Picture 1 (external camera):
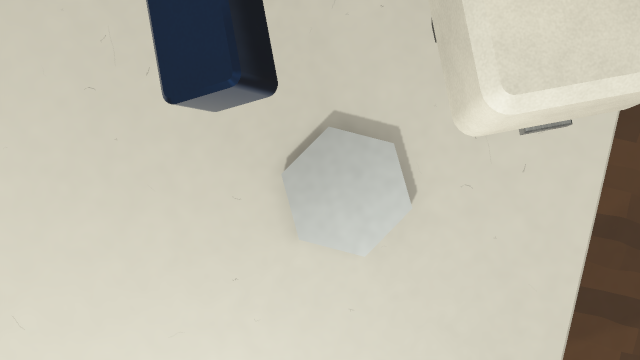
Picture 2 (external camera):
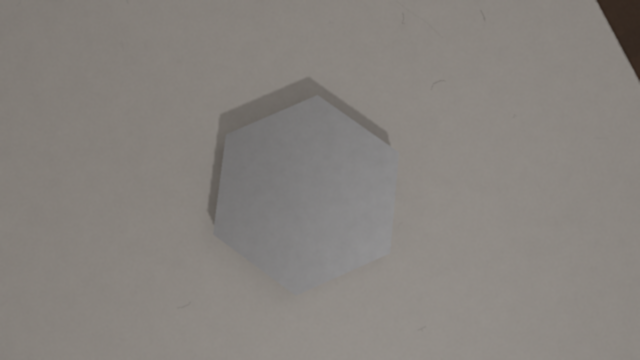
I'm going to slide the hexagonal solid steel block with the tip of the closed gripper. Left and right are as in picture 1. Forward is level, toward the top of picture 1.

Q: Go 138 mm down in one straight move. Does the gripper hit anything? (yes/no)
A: no
